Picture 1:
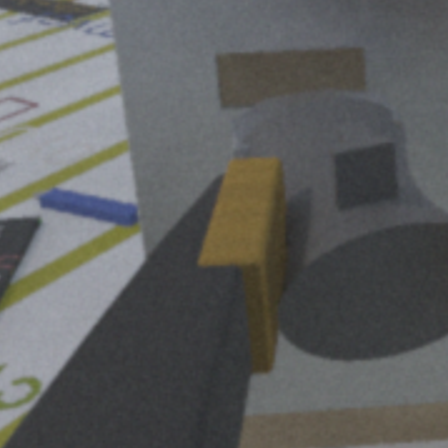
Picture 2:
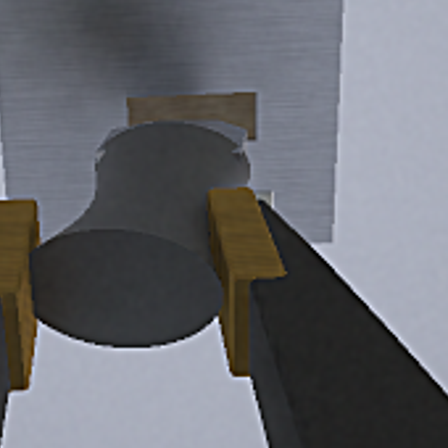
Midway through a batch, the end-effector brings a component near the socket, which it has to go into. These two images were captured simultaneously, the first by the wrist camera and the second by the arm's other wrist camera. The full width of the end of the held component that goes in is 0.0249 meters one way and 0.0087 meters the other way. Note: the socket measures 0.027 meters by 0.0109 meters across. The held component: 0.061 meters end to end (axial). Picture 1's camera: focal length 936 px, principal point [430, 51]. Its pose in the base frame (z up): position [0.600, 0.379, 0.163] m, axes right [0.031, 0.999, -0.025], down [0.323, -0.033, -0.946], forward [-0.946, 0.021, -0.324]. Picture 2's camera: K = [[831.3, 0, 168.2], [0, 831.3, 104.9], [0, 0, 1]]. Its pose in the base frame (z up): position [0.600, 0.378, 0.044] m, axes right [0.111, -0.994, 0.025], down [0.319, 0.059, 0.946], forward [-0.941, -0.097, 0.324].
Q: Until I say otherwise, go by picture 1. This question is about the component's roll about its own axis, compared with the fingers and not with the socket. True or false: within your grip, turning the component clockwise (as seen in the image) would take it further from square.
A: False
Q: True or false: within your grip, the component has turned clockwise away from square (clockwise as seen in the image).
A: False
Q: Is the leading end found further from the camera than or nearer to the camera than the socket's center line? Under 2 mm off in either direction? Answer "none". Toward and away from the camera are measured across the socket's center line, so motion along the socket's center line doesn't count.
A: none
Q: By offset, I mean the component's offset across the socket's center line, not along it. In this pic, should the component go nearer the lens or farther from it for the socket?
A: Nearer
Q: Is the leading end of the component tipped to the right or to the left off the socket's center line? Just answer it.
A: Left
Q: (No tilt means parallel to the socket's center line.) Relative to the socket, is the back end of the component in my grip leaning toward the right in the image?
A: Yes
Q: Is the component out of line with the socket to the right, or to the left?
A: right
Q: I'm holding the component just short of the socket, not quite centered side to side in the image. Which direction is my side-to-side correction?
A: Leftward.
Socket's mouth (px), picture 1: [291, 78]
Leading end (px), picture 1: [296, 103]
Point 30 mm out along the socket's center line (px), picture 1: [278, 146]
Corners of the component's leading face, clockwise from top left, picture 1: [265, 98], [324, 88], [326, 107], [267, 118]
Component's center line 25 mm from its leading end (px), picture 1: [327, 162]
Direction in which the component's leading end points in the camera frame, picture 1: [-0.32, -0.31, 0.90]
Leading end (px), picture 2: [190, 128]
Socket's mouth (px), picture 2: [192, 119]
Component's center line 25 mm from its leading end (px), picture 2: [167, 178]
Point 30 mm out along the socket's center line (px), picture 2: [209, 177]
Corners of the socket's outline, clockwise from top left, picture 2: [126, 97], [256, 91], [256, 140], [128, 146]
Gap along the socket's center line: 9 mm
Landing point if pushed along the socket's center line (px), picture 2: [186, 113]
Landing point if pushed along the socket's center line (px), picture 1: [299, 85]
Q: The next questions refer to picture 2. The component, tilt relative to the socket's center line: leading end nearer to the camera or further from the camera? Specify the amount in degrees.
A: 4° further
